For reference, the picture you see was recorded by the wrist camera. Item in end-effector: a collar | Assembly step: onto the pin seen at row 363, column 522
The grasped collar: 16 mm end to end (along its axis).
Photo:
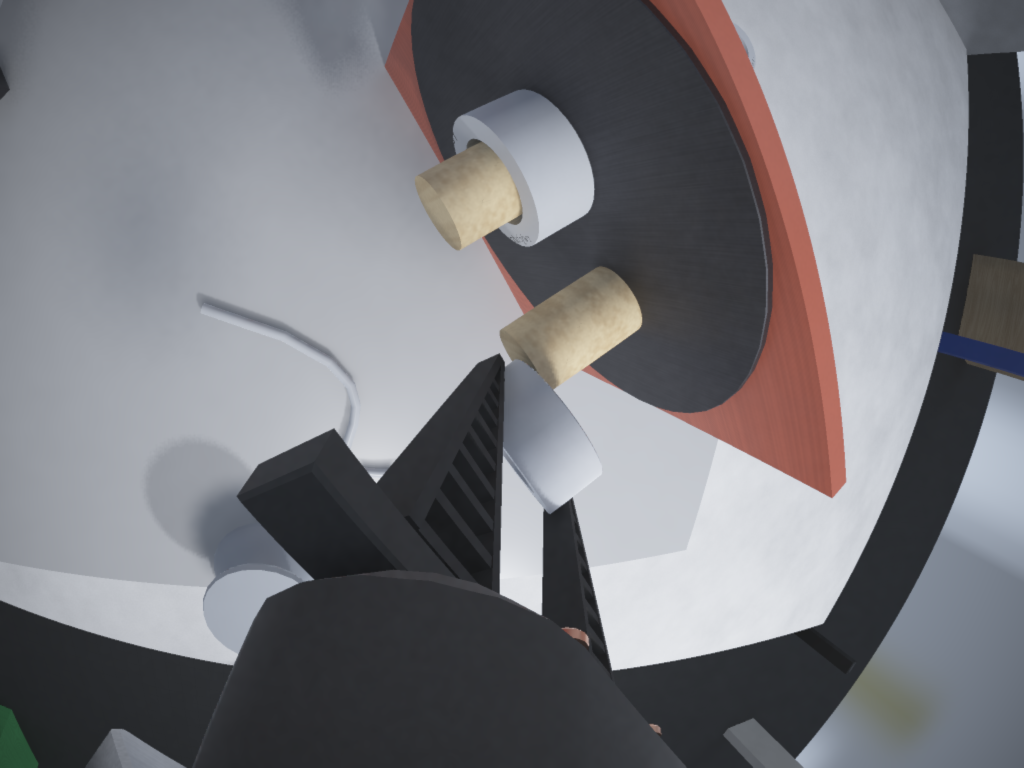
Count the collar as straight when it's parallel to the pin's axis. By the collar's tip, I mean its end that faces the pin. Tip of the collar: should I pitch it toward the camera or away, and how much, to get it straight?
Away, 2°
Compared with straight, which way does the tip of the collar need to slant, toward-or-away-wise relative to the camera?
Away from the camera
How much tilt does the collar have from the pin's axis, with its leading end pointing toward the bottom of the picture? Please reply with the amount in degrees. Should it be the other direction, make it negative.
-1
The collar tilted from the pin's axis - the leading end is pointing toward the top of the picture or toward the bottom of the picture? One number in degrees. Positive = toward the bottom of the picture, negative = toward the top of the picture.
-1
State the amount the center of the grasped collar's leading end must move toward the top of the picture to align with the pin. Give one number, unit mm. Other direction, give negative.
16.3
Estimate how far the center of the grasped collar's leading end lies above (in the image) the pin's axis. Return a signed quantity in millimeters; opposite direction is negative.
-16.3
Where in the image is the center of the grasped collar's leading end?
(557, 417)
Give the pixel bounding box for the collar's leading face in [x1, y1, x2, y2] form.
[514, 359, 603, 473]
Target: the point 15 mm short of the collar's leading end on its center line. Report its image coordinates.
(509, 453)
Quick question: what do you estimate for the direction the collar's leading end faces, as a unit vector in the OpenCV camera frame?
[0.80, -0.58, 0.14]
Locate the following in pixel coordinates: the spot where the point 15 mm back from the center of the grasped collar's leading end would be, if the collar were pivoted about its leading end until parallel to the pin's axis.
(508, 452)
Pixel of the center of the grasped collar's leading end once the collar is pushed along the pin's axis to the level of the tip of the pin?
(560, 415)
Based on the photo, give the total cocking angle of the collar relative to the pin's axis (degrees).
2°
